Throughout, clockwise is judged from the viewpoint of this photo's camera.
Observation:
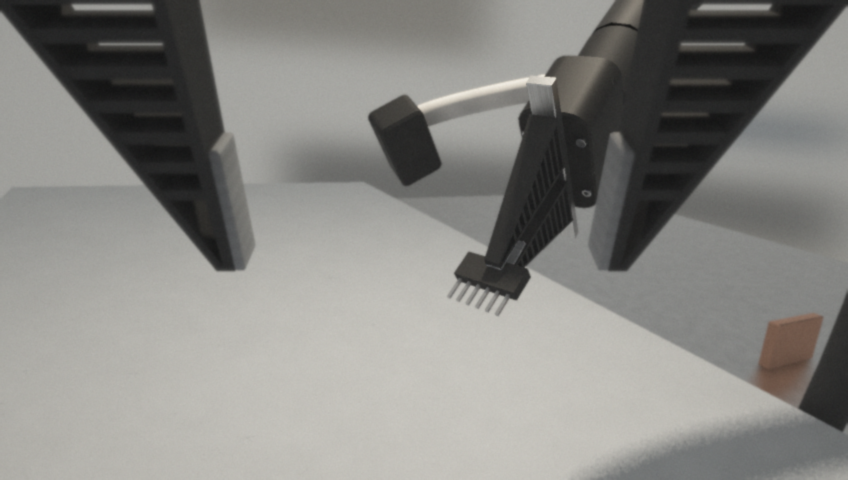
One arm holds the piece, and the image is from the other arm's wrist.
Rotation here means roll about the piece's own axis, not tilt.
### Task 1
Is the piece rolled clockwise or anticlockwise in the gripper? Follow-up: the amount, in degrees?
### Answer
anticlockwise, 5 deg
